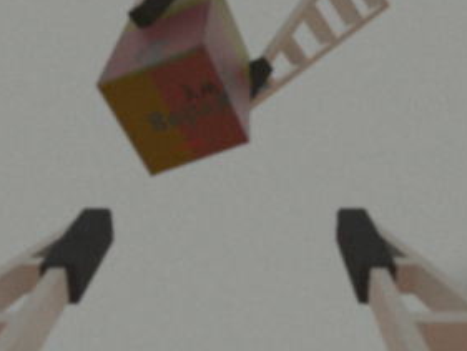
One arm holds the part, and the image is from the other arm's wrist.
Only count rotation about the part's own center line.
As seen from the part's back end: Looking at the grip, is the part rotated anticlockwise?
yes
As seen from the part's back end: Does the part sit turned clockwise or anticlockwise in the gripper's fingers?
anticlockwise
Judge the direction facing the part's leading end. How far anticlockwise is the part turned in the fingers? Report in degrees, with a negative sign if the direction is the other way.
-14
